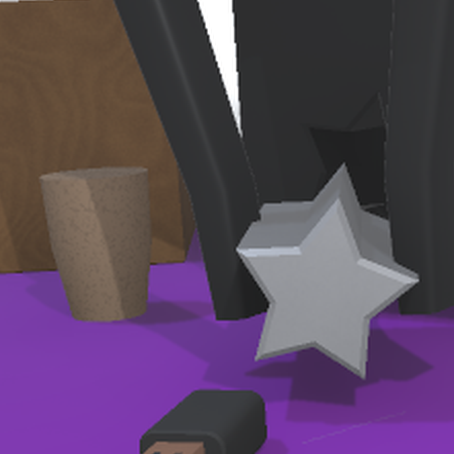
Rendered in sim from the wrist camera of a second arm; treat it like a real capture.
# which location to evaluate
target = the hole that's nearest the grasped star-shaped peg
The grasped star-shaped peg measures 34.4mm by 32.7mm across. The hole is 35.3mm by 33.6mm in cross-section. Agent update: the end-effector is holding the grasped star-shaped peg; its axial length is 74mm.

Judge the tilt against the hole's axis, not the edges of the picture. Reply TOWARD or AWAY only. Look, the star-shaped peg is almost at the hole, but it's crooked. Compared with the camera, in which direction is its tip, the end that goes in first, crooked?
AWAY

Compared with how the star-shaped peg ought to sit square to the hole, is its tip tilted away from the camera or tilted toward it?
Away from the camera

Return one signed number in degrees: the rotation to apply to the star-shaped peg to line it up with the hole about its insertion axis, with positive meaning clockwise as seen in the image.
5.9

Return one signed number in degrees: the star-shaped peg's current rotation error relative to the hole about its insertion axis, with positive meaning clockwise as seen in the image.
-5.9

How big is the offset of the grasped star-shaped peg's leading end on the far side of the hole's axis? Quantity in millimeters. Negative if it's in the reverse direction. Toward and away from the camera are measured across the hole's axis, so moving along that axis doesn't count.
3.8

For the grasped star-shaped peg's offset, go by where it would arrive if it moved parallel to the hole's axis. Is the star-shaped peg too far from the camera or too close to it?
Too far from the camera, by 3.8 mm.
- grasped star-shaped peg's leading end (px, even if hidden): (331, 238)
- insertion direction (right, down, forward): [0.56, -0.32, 0.76]
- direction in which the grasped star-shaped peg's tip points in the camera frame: [0.04, -0.34, 0.94]
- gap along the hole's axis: 13.0 mm
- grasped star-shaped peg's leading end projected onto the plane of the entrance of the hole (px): (359, 230)
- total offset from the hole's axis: 13.8 mm
